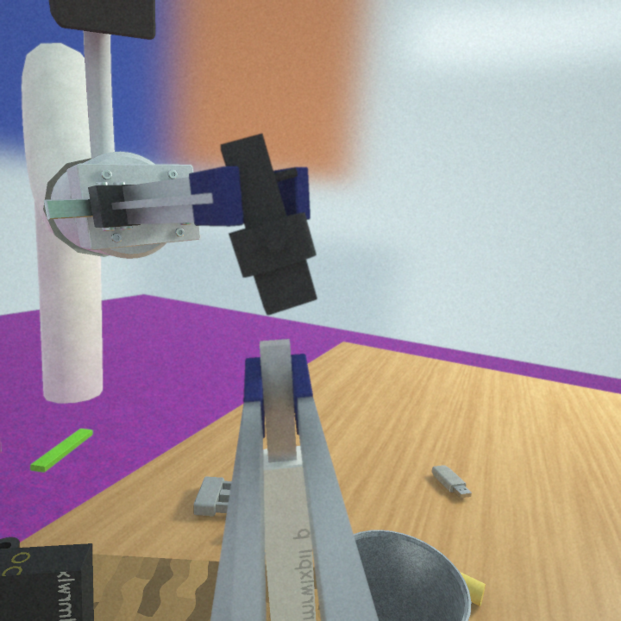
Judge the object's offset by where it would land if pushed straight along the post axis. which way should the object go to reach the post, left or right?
left
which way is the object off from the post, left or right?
right
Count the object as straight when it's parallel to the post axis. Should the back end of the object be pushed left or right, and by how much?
Right, 13.2°
